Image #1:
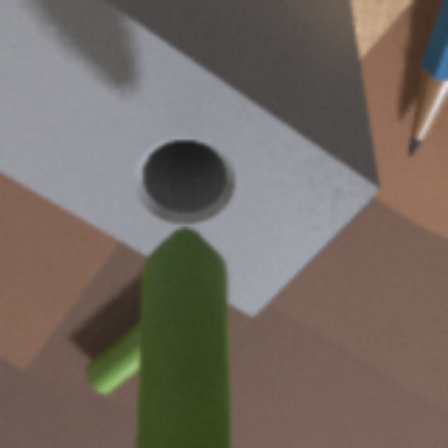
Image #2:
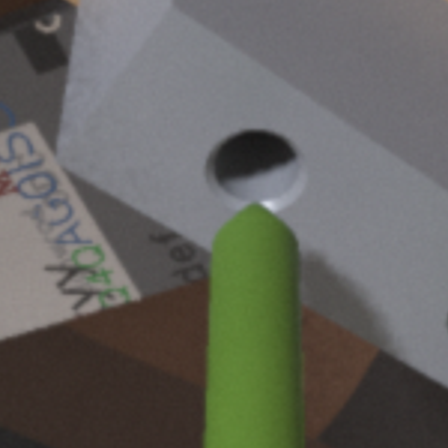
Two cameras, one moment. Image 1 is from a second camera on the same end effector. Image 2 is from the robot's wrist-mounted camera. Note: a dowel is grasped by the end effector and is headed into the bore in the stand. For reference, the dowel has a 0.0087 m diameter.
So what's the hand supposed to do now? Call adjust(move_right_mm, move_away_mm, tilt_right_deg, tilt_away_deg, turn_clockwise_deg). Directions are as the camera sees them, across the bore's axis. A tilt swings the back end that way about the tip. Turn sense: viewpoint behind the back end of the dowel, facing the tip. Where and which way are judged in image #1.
adjust(-0.1, -1.1, 0, -1, 0)
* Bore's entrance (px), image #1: [184, 182]
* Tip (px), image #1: [185, 240]
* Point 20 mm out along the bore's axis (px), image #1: [184, 306]
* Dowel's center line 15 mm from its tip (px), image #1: [184, 341]
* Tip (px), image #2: [255, 216]
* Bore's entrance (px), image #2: [256, 172]
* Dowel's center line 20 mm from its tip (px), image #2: [255, 356]
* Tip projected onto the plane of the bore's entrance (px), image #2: [255, 164]
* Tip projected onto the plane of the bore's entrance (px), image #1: [185, 191]
